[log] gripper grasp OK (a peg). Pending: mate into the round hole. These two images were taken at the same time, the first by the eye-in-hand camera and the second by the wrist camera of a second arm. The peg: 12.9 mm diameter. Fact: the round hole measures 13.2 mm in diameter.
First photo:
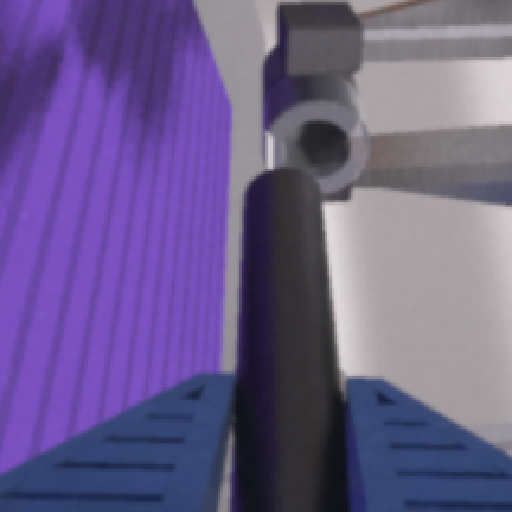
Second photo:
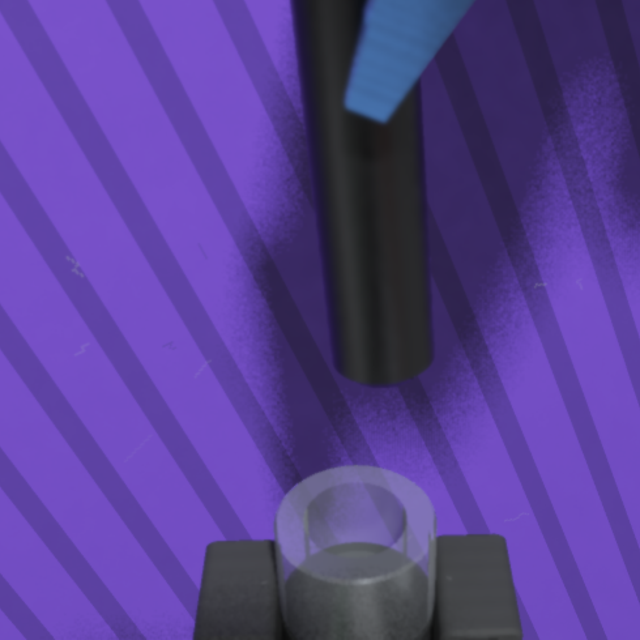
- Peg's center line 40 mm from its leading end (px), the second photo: (357, 51)
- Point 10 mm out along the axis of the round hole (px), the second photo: (353, 457)

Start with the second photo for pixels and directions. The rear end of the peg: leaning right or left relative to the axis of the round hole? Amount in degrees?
Left, 4°
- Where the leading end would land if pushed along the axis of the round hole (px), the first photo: (280, 131)
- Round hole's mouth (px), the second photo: (355, 518)
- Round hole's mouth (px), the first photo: (316, 149)
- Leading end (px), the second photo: (384, 366)

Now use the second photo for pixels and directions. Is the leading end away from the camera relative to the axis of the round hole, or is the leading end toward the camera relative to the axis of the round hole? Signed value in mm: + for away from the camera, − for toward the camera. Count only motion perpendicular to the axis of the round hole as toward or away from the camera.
7.1

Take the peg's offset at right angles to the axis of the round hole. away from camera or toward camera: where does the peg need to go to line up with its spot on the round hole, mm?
toward camera, 7.1 mm
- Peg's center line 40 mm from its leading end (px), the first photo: (289, 425)
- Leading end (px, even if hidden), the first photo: (282, 191)
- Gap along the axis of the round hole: 18.4 mm
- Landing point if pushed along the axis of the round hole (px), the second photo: (385, 479)
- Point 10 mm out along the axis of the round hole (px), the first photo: (320, 181)
